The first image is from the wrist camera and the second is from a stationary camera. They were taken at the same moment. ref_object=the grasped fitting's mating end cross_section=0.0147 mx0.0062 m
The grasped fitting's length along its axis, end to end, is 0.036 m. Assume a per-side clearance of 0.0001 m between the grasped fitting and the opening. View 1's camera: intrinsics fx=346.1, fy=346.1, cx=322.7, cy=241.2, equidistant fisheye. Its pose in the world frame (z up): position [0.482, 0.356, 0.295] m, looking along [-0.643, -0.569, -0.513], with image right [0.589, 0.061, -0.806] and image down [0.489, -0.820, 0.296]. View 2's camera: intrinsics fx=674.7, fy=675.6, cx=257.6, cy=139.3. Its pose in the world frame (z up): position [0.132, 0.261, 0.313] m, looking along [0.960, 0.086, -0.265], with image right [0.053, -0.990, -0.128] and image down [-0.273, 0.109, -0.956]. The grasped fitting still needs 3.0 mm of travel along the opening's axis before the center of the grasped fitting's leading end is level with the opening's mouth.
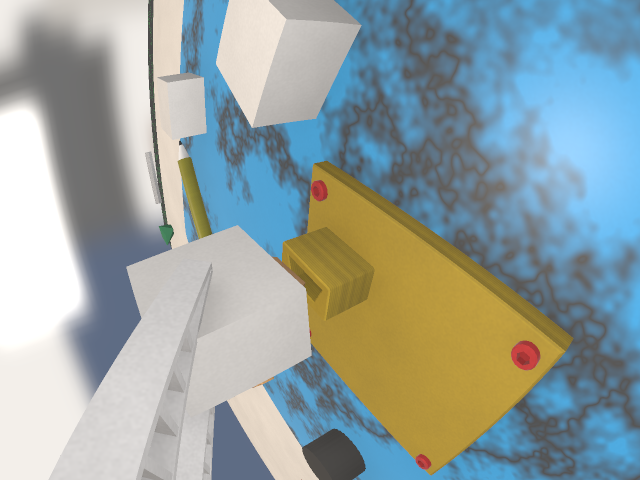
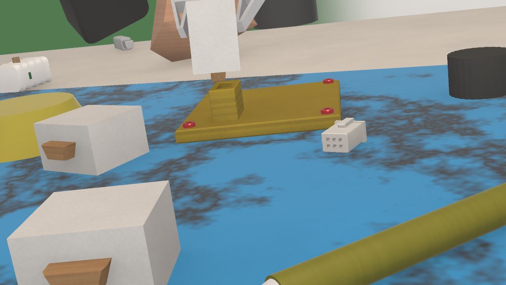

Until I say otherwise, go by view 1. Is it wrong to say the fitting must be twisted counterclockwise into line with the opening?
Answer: Yes
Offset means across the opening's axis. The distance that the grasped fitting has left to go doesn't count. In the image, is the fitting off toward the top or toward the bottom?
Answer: Top
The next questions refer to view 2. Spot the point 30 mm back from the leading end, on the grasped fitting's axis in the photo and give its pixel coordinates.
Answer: [212, 10]
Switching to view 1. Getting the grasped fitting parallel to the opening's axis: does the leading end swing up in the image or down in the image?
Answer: down
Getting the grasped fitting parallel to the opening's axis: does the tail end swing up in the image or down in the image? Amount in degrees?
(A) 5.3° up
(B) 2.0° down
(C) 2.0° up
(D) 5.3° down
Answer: C
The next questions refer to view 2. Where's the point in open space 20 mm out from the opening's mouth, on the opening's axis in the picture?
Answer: [218, 40]
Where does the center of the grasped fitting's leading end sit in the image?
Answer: [218, 78]
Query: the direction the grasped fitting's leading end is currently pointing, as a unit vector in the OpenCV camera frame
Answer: [0.08, 0.96, 0.27]
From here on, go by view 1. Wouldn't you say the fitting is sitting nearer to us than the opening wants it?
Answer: Yes
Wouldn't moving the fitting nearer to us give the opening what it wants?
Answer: No
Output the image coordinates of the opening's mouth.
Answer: [302, 280]
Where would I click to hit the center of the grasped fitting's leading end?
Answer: [291, 278]
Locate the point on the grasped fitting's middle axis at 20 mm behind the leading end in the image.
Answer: [216, 311]
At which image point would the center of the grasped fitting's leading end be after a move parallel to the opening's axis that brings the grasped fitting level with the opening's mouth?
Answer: [301, 274]
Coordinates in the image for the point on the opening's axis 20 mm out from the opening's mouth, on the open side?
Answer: [230, 310]
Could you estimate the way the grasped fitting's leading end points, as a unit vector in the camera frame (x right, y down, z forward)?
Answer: [0.81, -0.34, 0.48]
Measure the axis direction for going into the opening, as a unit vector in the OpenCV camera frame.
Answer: [0.81, -0.30, 0.51]
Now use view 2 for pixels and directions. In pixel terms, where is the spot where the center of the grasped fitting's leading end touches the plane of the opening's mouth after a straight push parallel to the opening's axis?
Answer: [219, 85]
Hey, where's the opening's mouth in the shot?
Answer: [224, 84]
